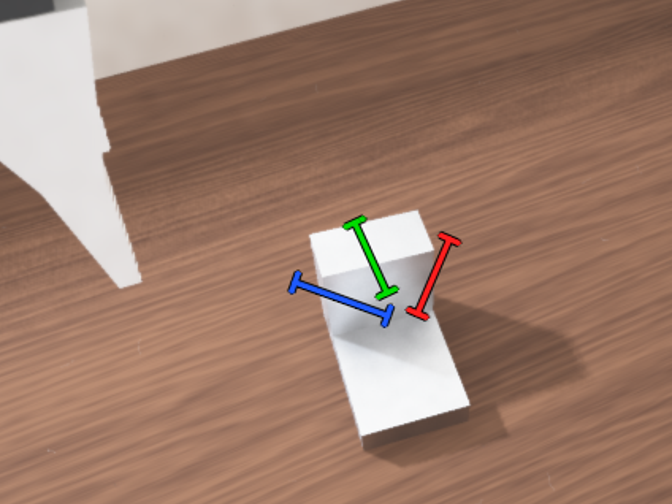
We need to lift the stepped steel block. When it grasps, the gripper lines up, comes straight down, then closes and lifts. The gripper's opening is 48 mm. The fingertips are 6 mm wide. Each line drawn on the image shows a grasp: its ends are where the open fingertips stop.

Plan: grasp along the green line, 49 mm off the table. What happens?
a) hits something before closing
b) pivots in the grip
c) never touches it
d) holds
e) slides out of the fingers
d
